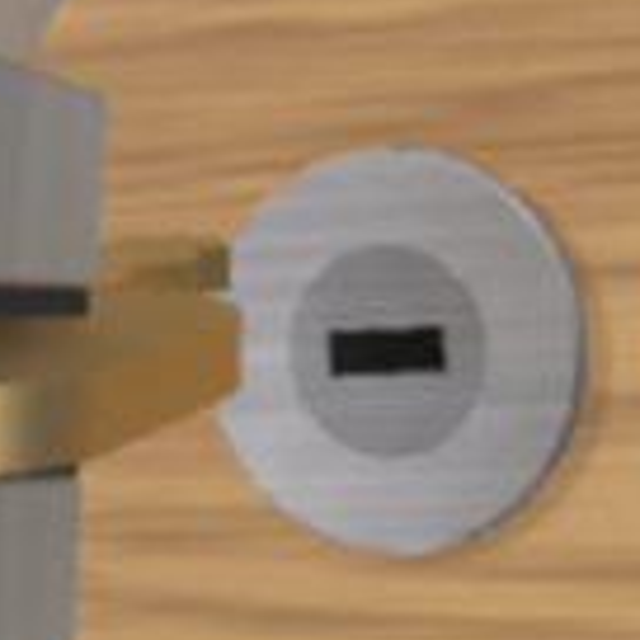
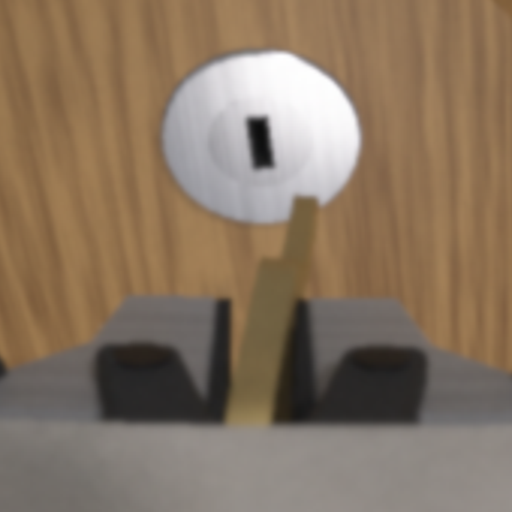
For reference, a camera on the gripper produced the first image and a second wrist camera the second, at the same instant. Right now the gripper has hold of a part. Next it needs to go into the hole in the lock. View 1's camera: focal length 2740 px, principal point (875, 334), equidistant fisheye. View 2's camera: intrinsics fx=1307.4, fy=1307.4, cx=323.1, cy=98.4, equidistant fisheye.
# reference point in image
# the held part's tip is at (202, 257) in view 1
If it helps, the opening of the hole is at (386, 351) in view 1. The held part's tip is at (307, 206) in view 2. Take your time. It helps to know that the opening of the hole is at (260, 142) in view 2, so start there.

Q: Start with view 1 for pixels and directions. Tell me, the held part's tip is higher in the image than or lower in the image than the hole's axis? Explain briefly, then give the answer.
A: Tip at (202, 257), hole at (386, 351)
Gap along the axis ≈ 20.0 mm
Pushed straight in, it lands at (335, 250)
Its miss has a component of 105.7 px up in the image
Scale that way ≈ 15.88 px/mm
Offset = 105.7 / 15.88 = 6.7 mm
Final answer: Higher
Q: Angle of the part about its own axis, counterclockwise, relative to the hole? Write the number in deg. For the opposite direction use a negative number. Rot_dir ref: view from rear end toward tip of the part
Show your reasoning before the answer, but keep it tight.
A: Across its tip, its midline runs from (201, 279) to (202, 234)
Matched to the hole, that would run from (204, 279) to (199, 234)
So it's rolled about 7° clockwise
Final answer: -7
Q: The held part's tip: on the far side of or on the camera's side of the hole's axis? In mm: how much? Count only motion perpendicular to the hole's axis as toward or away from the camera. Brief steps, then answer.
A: View 1: tip at (202, 257), hole at (386, 351)
View 2: tip at (307, 206), hole at (260, 142)
Let g be the gap along the axis, d the offset away from view 1's camera, and s the offset downward in view 1
s ≈ -6.7 mm
In view 1 it looks 9.6 mm out along the axis: 0.36 g + 0.93 d + 0.05 s = 9.6
In view 2 it looks 6.8 mm out along the axis: 0.52 g - 0.83 d + 0.19 s = 6.8
Solving: g = 20.1 mm, d = 2.9 mm
Final answer: 2.9 mm to the far side
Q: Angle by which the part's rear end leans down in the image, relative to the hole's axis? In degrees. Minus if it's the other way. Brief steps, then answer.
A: Tip at (202, 257)
20 mm back along its center line: (47, 308)
If it were straight, that would be at (33, 266)
The difference has a component of 43.3 px down in the image
At about 20.18 px/mm, that's 43.3 / 20.18 = 2.1 mm
Its rear end leans asin(2.1 / 20) = 6° that way, so its tip points up in the image
Final answer: 6
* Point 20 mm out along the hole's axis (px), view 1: (258, 370)
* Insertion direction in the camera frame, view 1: [0.19, -0.05, 0.98]
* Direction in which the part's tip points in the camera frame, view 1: [0.15, -0.15, 0.98]
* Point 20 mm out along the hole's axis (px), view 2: (253, 233)
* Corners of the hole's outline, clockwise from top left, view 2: (244, 116), (268, 114), (275, 168), (252, 169)
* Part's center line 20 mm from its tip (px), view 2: (285, 323)
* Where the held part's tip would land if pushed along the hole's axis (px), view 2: (308, 117)
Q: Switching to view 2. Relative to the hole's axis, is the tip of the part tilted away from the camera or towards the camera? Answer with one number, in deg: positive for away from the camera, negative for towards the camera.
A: -3
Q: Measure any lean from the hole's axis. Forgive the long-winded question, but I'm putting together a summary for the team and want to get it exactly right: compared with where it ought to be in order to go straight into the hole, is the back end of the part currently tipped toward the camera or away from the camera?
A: Away
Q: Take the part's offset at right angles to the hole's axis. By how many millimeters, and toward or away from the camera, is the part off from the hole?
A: 4.1 mm toward the camera.
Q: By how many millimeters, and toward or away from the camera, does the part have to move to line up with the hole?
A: 4.1 mm away from the camera.
